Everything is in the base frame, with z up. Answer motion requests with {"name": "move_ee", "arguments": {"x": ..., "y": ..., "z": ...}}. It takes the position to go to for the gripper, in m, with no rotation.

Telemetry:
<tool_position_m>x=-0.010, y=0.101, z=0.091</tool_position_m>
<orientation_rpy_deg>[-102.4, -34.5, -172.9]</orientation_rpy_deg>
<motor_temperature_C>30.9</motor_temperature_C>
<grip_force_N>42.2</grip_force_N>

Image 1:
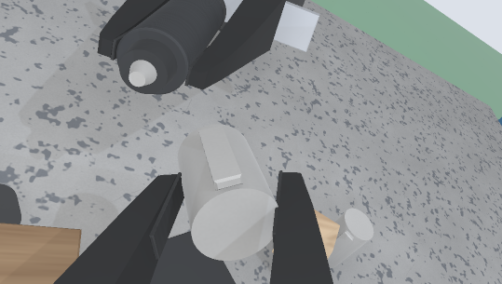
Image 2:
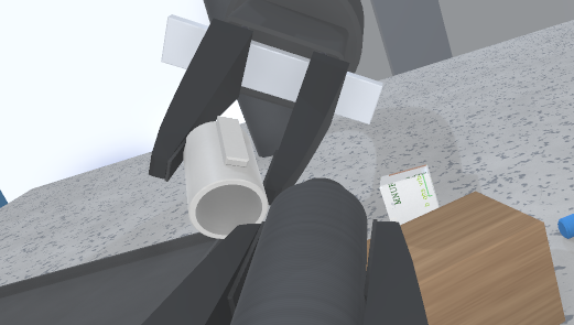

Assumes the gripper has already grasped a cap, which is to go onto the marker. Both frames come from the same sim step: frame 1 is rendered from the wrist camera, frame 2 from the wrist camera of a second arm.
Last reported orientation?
[-102.4, -34.5, -172.9]
